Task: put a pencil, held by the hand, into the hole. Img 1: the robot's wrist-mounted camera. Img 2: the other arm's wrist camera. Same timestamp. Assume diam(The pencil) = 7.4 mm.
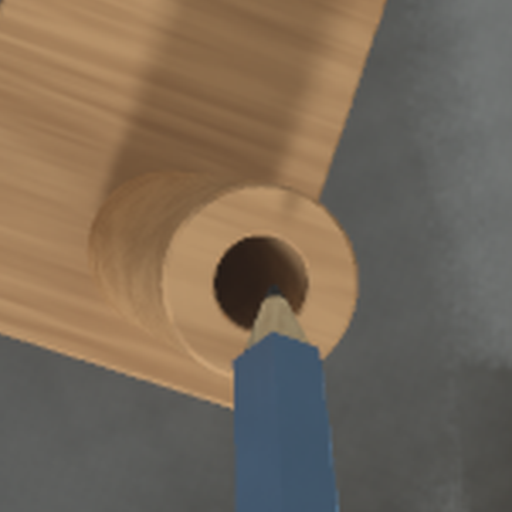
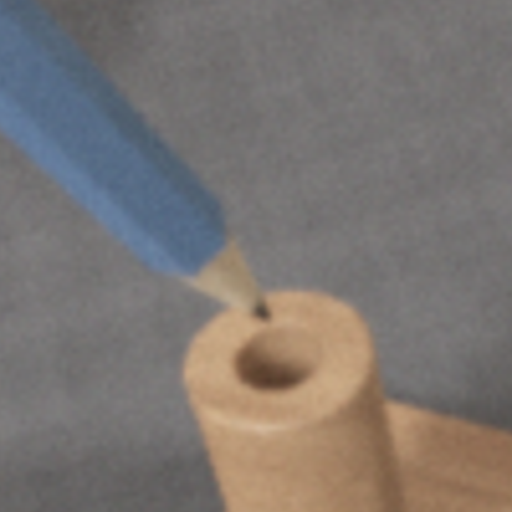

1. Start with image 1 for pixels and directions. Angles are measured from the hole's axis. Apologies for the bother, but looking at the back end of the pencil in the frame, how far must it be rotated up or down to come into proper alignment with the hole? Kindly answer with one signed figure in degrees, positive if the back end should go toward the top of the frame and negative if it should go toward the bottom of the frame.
+19°
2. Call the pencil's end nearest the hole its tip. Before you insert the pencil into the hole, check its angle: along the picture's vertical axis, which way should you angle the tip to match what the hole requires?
Down
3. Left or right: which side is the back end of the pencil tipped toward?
Left
